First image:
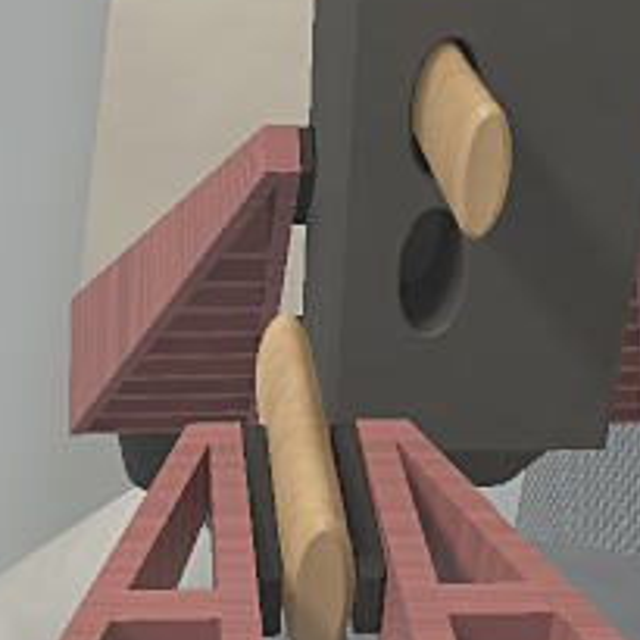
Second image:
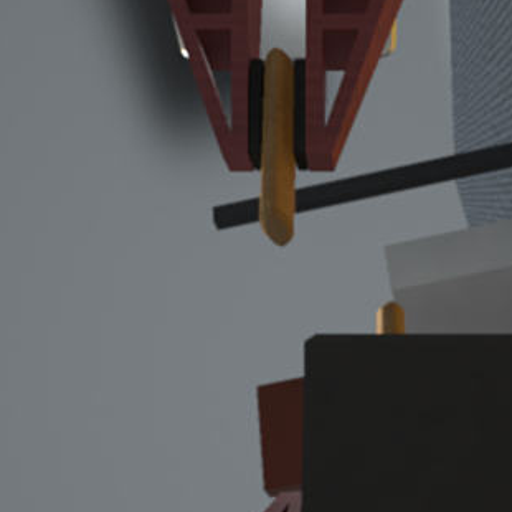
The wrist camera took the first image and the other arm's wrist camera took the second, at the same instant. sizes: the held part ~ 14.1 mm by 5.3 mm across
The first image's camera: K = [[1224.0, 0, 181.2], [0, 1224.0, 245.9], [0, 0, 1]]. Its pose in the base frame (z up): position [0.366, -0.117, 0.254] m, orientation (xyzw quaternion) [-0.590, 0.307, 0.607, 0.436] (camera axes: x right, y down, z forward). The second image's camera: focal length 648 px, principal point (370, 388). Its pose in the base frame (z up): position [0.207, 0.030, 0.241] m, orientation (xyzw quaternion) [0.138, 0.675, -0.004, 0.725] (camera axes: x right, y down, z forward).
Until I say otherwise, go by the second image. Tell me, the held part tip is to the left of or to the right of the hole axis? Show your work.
Tip at (276, 231), hole at (395, 378)
Gap along the axis ≈ 25.5 mm
Pushed straight in, it lands at (272, 382)
Its miss has a component of 122.4 px to the left
Scale that way ≈ 6.45 px/mm
Offset = 122.4 / 6.45 = 19.0 mm
Answer: Left
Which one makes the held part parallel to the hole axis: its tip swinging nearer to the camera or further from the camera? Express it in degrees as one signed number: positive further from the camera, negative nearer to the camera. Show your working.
Tip at (276, 231)
20 mm back along its center line: (280, 122)
If it were straight, that would be at (280, 122)
The difference has a component of 0.0 px further from the camera
At about 3.49 px/mm, that's 0.0 / 3.49 = 0.0 mm
Its rear end leans asin(0.0 / 20) = 0° that way
Answer: 0
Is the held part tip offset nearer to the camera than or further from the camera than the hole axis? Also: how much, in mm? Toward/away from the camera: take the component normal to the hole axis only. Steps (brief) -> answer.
The second image: tip at (276, 231), hole at (395, 378)
The first image: tip at (283, 373), hole at (432, 273)
Let g be the gap along the axis, d the offset away from the second image's camera, and s the offset to the right in the second image
s ≈ -19.0 mm
In the second image it looks 24.4 mm out along the axis: 0.98 g - 0.21 d - 0.02 s = 24.4
In the first image it looks 3.5 mm out along the axis: 0.51 g - 0.81 d + 0.3 s = 3.5
Solving: g = 25.5 mm, d = 4.7 mm
Answer: 4.7 mm further
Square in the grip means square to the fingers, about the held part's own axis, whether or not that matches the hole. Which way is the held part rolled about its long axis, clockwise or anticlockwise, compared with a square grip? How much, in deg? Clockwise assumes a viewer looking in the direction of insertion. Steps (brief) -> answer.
Across its tip, its midline runs from (266, 231) to (287, 231)
Square in the fingers, that would run from (266, 231) to (287, 231)
So it's rolled about 0°
Answer: 0°
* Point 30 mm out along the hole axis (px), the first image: (496, 428)
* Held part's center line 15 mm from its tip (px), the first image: (299, 472)
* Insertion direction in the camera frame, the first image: [-0.01, -0.45, 0.89]
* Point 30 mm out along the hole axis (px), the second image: (393, 196)
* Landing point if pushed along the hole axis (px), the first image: (263, 250)
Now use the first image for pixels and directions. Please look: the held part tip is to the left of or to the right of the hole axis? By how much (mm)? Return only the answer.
17.4 mm left
